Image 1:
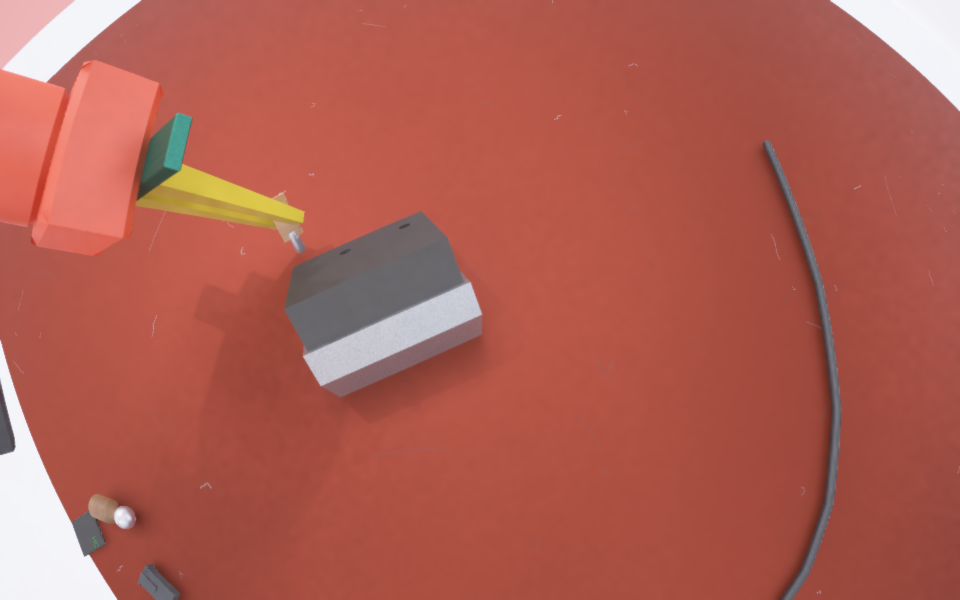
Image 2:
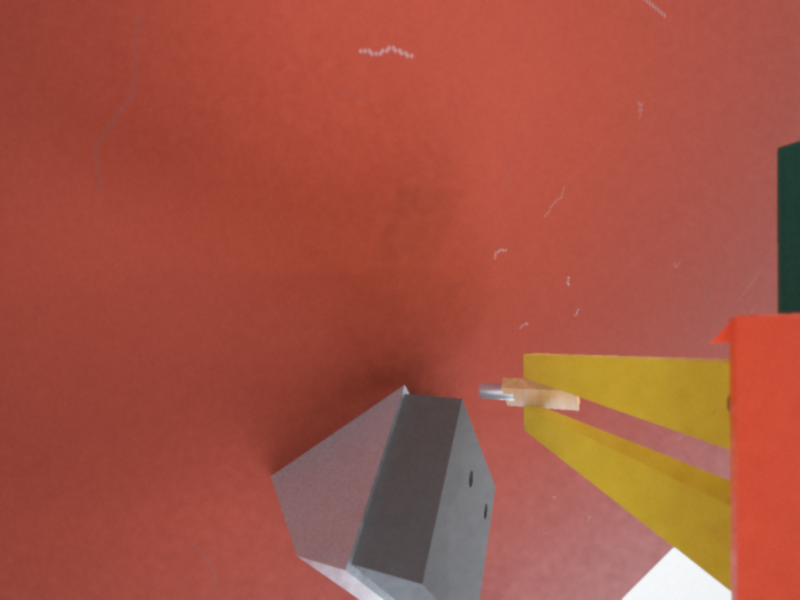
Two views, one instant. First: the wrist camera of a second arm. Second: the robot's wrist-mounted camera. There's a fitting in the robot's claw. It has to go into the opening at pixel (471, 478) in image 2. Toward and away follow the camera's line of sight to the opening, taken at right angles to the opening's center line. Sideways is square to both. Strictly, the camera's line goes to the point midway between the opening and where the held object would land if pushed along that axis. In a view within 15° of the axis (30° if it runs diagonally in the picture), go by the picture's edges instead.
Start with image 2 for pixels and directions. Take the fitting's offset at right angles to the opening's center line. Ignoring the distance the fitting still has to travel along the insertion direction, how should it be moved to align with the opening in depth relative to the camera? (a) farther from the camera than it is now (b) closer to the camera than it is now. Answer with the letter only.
a
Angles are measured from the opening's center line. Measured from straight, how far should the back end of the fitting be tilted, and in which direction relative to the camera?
3°, away from the camera
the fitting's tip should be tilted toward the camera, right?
yes
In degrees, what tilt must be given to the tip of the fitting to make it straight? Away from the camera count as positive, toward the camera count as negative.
-3°
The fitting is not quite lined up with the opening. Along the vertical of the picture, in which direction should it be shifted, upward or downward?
Downward
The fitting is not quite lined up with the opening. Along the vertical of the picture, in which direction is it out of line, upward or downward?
Upward
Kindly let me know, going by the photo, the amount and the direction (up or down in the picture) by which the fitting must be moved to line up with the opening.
Down, 29 mm
